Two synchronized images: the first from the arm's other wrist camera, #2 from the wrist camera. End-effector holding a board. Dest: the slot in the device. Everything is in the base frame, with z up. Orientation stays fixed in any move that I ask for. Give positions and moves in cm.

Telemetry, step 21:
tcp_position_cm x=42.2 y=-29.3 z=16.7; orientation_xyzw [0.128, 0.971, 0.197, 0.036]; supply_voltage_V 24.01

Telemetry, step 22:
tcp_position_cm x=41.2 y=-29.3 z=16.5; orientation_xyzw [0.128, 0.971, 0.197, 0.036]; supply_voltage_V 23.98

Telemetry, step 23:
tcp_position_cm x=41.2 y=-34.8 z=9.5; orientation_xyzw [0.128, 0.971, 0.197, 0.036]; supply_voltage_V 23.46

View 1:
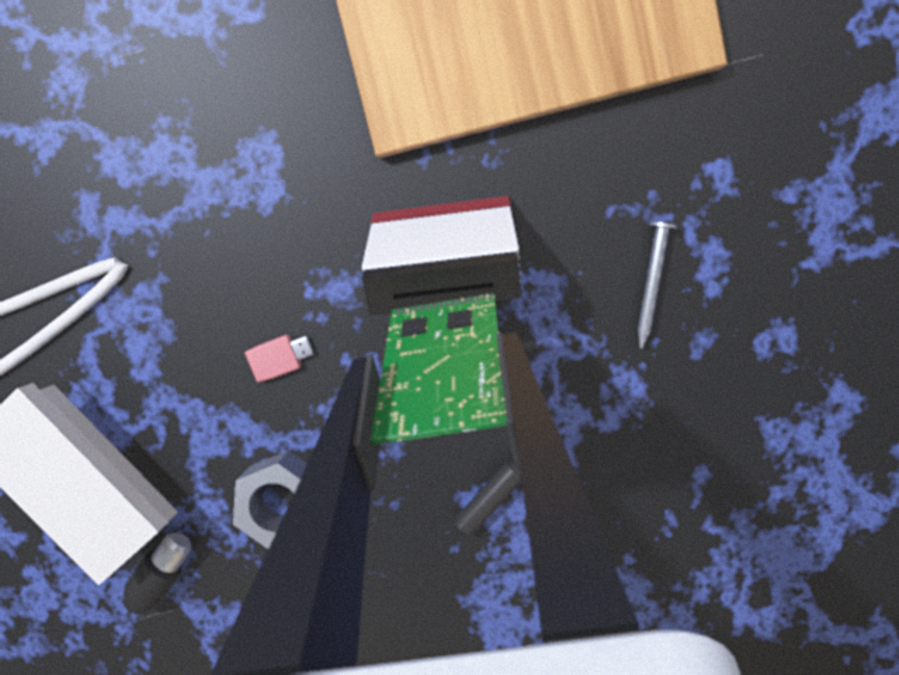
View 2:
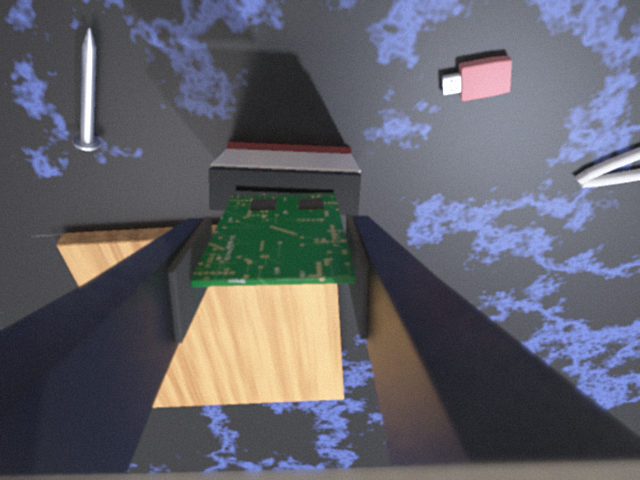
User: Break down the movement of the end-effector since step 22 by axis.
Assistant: x=0.0 y=-5.5 z=-7.0
